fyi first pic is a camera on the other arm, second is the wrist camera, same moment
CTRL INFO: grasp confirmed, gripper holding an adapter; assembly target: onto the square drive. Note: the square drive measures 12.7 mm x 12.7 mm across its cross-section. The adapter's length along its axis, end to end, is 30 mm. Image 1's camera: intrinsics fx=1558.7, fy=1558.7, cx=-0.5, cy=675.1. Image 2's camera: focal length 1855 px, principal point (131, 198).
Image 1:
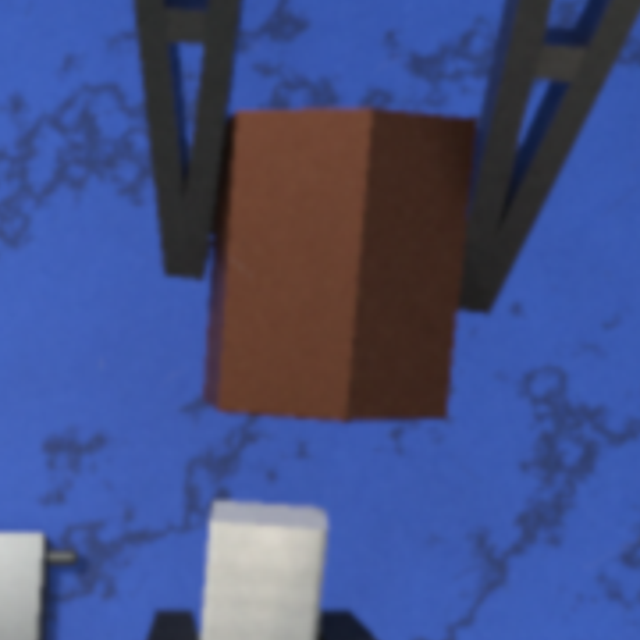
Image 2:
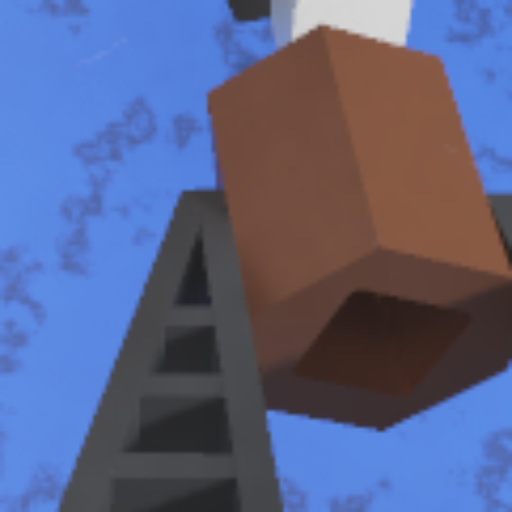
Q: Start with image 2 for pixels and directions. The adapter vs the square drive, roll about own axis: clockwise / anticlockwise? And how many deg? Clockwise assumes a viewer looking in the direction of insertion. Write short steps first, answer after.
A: Across its leading end, its midline runs from (213, 92) to (431, 148)
Matched to the square drive, that would run from (201, 126) to (447, 115)
So it's rolled about 21° clockwise
Answer: Clockwise, 21°
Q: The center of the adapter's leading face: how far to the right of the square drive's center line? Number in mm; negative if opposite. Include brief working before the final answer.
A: Leading end at (325, 121), square drive at (347, 45)
Gap along the axis ≈ 11.9 mm
Pushed straight on, it lands at (307, 48)
Its miss has a component of 40.0 px to the left
Scale that way ≈ 9.23 px/mm
Offset = 40.0 / 9.23 = 4.3 mm
Answer: -4.3
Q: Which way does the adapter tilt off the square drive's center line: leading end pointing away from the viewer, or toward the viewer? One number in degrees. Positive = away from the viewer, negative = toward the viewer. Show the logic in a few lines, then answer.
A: If it were straight, the adapter would be seen about 43° from end-on
It's seen about 46° from end-on
Its rear end leans 46 - 43 = 3° away from the viewer, so its leading end points toward the viewer
Answer: -3
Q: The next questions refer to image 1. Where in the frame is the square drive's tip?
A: (269, 514)
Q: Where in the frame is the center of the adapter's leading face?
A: (319, 410)
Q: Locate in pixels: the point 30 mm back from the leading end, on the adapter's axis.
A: (343, 121)
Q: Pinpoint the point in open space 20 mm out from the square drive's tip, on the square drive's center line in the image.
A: (285, 333)
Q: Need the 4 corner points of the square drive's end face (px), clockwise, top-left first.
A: (214, 500), (324, 508), (328, 530), (210, 522)
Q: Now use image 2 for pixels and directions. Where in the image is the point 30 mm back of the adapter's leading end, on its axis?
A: (381, 344)
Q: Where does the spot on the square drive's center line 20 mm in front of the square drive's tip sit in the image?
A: (382, 170)
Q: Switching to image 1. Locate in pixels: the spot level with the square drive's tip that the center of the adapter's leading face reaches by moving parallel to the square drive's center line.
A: (309, 517)
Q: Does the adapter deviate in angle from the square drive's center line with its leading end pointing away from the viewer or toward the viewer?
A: Toward
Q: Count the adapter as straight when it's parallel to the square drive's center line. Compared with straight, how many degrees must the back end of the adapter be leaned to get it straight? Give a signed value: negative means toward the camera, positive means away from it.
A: -3°
